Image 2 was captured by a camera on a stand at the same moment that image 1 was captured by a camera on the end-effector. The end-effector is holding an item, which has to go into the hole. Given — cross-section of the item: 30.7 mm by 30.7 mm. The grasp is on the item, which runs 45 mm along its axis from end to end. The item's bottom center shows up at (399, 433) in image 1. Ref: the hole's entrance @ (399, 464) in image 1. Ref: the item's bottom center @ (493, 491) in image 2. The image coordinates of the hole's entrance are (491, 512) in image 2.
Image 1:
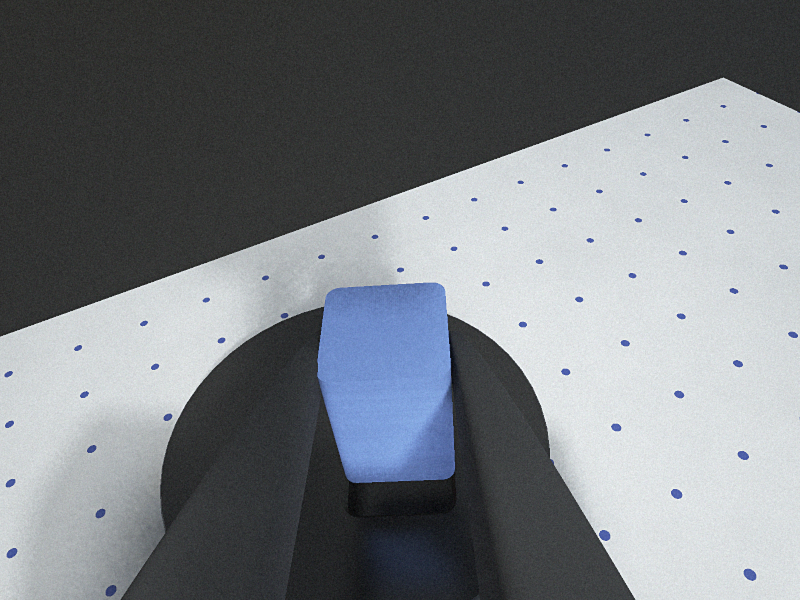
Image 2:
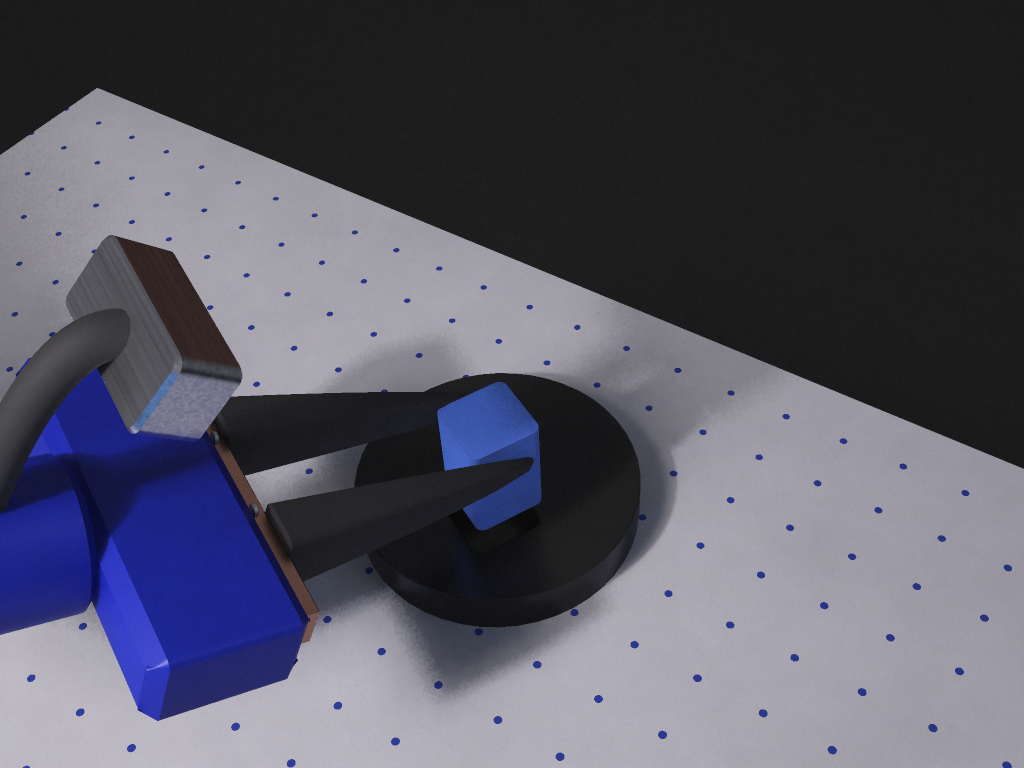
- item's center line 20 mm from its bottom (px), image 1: (393, 391)
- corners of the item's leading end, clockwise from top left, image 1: (351, 392), (449, 388), (455, 478), (344, 483)
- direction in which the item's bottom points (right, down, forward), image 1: [0.09, 0.71, 0.70]
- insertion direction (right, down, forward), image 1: [0.09, 0.71, 0.70]
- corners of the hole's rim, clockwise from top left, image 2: (441, 503), (505, 472), (542, 522), (477, 555)
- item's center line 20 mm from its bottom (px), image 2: (491, 460)
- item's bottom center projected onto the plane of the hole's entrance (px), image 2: (495, 513)
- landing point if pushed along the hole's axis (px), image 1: (404, 460)

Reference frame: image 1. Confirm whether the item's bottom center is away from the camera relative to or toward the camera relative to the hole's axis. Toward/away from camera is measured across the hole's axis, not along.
away

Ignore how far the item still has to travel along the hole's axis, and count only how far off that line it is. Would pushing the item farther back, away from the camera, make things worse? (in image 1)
Yes

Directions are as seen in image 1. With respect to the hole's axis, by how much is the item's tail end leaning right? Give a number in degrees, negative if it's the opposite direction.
0

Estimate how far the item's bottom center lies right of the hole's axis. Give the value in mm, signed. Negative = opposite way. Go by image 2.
1.7

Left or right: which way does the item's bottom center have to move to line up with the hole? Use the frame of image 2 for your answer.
left

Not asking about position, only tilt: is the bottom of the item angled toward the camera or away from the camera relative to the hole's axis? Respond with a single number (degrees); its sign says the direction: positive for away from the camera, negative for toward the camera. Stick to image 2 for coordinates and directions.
0
